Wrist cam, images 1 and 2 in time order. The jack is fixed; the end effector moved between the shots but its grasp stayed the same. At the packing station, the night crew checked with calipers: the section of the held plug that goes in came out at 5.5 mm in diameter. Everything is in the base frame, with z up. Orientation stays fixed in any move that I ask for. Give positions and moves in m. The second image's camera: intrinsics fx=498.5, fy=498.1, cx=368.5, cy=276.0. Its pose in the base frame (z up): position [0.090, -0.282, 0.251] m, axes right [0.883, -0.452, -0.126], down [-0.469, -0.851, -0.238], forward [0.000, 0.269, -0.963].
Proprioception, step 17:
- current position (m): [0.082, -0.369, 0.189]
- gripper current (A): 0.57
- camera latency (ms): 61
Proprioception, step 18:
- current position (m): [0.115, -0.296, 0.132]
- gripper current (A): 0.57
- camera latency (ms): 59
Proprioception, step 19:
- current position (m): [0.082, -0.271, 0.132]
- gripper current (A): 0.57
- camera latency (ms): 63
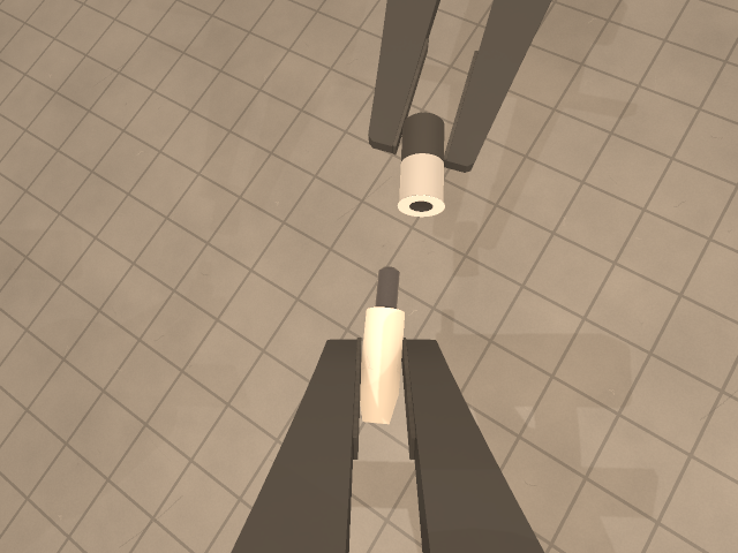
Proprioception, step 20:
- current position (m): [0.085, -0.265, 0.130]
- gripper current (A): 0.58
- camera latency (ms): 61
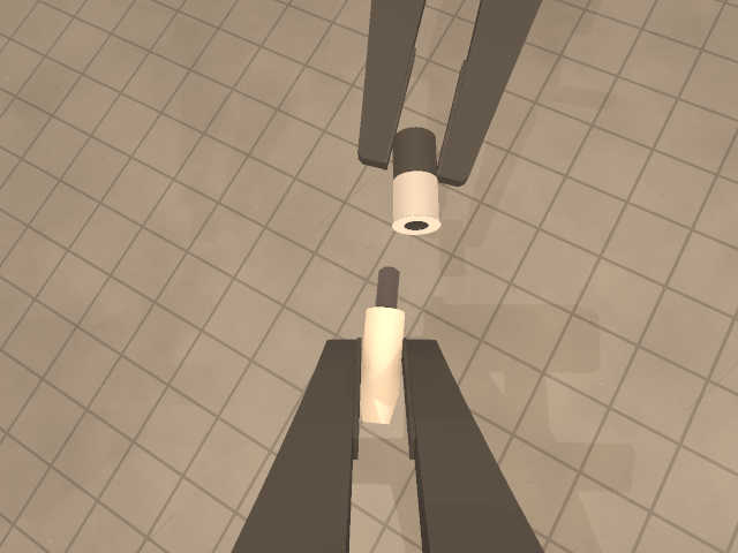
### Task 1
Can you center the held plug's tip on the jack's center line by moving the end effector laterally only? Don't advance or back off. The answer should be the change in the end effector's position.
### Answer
[0.006, -0.003, 0.004]
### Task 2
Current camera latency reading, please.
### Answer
61 ms
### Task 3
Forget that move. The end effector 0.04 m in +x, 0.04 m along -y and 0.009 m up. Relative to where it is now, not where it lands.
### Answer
[0.040, -0.040, 0.009]
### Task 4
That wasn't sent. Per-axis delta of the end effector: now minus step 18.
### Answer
[-0.030, 0.031, -0.002]
